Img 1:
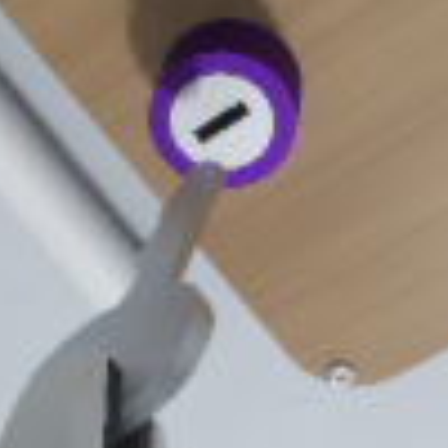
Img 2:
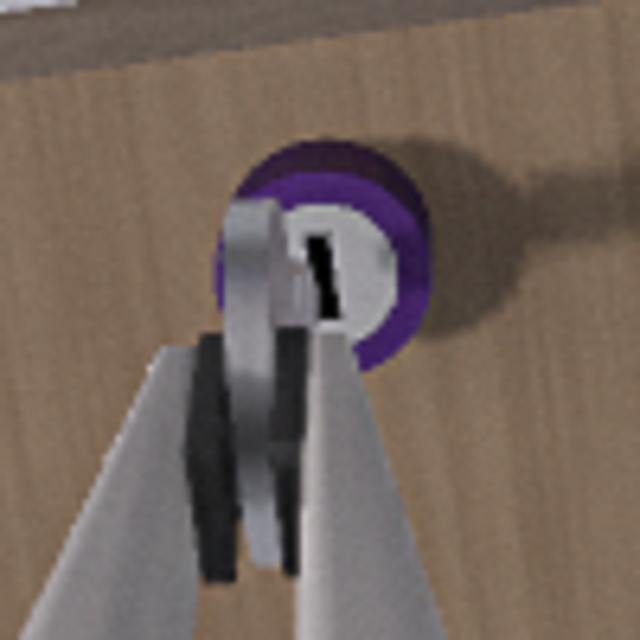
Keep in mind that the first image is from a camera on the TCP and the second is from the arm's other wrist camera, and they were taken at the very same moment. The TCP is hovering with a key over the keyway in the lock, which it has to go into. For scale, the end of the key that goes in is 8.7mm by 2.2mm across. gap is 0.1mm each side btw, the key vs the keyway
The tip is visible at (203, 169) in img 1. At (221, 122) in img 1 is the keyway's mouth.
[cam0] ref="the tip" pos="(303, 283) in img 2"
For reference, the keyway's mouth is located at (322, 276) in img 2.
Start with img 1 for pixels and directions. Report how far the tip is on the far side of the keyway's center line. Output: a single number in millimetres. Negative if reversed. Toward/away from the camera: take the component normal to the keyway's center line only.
+3
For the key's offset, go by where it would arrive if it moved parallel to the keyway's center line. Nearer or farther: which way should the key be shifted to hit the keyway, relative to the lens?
Nearer
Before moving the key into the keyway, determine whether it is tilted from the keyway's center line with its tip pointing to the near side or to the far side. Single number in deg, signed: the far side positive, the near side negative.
-6
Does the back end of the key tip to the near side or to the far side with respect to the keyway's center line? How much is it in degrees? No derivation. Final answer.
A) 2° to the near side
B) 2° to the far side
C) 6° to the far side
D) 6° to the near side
C
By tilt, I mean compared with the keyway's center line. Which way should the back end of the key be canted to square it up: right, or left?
It should be canted right.
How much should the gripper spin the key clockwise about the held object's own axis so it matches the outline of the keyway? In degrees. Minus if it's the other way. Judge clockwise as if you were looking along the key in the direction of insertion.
-3
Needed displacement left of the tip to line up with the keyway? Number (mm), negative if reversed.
-1
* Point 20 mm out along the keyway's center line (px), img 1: (206, 186)
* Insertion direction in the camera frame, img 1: [0.17, -0.54, 0.82]
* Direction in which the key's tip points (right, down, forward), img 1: [0.28, -0.59, 0.75]
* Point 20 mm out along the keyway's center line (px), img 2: (313, 342)
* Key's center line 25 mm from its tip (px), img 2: (286, 329)
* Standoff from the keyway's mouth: 10 mm
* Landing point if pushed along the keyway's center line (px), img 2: (308, 252)
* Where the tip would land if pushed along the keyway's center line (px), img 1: (211, 137)
